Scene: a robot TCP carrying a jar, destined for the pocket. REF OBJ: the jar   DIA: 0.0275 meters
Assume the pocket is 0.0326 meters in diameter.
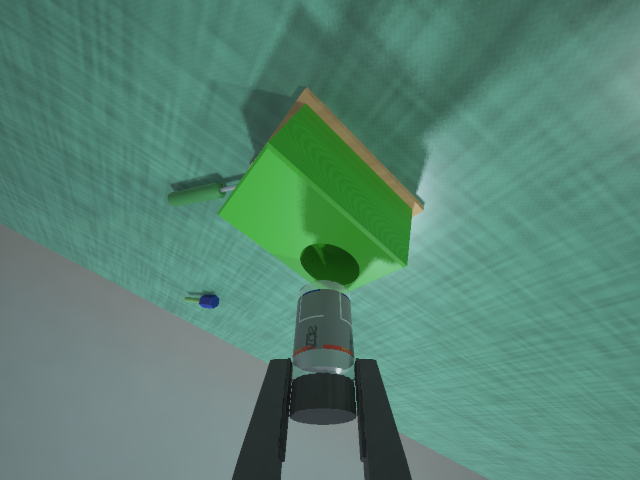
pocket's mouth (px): (329, 265)
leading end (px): (324, 293)
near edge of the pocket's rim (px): (336, 246)
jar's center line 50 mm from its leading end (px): (323, 396)
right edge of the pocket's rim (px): (358, 276)
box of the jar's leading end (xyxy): [302, 280, 345, 305]
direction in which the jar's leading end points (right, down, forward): [0.00, -0.70, 0.71]
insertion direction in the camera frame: [0.27, -0.68, 0.68]
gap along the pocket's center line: 8.5 mm
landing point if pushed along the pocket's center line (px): (328, 280)
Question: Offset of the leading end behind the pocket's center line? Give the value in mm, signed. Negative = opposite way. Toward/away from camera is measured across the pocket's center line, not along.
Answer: +13.1
